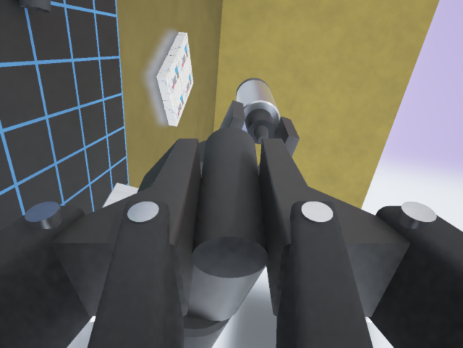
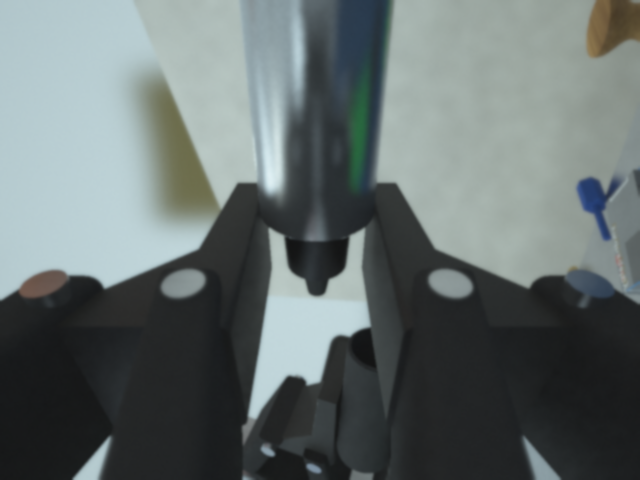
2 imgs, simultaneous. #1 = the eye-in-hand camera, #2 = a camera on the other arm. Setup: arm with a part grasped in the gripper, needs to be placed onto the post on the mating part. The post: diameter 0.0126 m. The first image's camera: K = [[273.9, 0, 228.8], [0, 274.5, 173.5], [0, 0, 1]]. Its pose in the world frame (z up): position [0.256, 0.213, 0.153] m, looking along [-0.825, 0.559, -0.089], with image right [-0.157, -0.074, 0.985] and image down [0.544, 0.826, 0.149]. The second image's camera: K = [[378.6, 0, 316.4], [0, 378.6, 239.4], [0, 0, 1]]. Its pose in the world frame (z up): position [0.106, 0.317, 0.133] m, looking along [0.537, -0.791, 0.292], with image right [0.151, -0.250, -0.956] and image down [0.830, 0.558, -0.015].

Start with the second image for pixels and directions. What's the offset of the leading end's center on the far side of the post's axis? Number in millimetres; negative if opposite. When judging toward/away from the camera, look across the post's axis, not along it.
6.2
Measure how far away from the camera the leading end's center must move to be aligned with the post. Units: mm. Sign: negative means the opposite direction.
-6.2
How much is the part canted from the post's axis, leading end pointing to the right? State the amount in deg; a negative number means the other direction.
1
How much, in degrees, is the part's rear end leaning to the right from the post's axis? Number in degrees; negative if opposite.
-1
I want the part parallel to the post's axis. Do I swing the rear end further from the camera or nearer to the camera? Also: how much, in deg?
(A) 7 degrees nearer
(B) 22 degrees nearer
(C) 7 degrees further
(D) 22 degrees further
C
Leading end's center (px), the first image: (230, 148)
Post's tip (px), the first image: (262, 140)
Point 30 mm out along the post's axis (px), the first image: (272, 184)
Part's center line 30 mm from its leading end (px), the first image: (230, 225)
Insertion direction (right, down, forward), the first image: [0.00, -0.56, 0.83]
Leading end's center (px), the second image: (379, 347)
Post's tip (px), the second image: (316, 290)
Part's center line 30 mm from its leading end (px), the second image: (366, 427)
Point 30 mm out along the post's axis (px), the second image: (316, 380)
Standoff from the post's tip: 22.9 mm
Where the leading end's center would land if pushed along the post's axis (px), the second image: (389, 276)
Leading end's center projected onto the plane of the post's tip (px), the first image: (230, 119)
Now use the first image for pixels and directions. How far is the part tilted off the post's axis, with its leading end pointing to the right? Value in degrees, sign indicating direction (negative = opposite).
1
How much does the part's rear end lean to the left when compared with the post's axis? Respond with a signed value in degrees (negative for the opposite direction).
1
